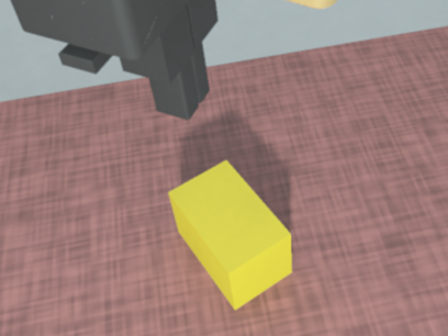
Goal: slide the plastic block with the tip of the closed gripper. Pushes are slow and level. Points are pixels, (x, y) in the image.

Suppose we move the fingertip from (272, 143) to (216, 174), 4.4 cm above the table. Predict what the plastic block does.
It slides, and turns counterclockwise by about 20° (seen from above).
